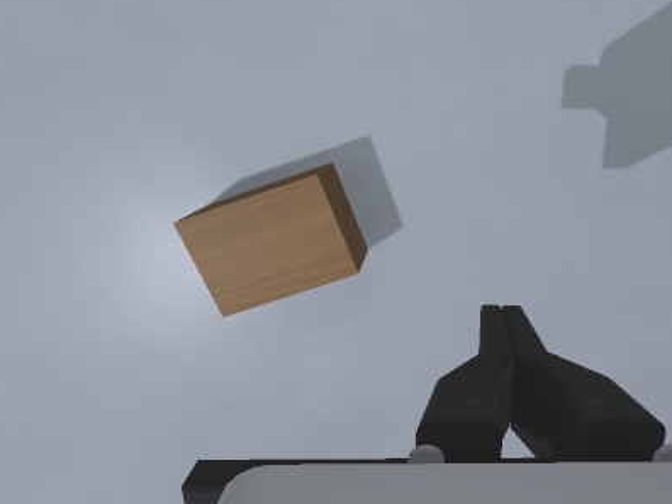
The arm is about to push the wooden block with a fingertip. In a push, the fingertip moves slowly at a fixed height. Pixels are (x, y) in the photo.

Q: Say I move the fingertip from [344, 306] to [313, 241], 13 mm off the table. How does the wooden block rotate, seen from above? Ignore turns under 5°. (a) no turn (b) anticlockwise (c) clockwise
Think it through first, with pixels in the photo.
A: In the photo, it goes mostly up.
The center of mass is at [279, 237].
The push's line passes right of the center of mass.
Pushing up, right of the center of mass, turns it counterclockwise.
Answer: b
